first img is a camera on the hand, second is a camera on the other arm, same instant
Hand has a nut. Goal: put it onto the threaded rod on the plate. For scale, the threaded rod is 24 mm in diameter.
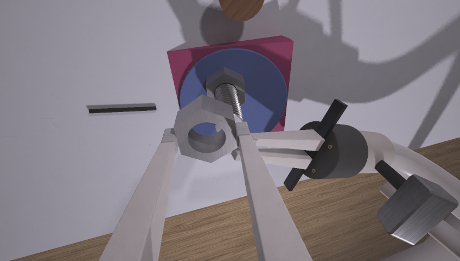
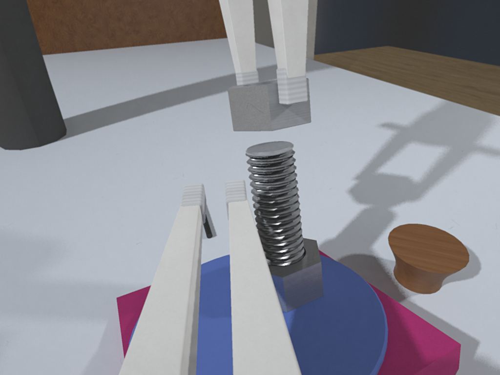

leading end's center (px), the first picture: [207, 121]
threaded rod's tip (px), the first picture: [229, 126]
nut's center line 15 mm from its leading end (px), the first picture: [206, 133]
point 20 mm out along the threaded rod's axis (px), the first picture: [230, 142]
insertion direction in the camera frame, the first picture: [-0.06, -0.58, 0.81]
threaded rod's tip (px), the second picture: [269, 146]
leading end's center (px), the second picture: [272, 123]
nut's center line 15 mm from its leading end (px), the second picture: [269, 93]
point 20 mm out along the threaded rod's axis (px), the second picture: [264, 103]
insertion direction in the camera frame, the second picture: [0.14, 0.93, 0.33]
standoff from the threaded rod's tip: 7.8 mm
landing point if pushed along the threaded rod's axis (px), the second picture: [273, 138]
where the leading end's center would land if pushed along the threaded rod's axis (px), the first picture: [207, 116]
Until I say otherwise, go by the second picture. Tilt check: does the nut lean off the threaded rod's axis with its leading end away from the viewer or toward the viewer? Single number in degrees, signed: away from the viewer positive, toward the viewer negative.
1
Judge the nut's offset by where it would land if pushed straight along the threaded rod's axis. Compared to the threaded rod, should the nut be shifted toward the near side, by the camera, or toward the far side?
Toward the near side, 19.5 mm.
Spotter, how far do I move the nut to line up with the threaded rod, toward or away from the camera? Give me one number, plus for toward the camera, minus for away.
+19.5 mm
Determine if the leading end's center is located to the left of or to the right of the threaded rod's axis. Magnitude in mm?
2.7 mm right
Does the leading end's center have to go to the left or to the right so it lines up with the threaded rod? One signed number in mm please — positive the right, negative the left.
-2.7
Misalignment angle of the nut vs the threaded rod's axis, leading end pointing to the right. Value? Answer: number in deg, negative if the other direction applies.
-1
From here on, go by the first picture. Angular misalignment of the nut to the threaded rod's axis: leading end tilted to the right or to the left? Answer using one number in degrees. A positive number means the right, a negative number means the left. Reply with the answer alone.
-1
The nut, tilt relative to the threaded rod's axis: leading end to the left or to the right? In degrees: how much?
1° left
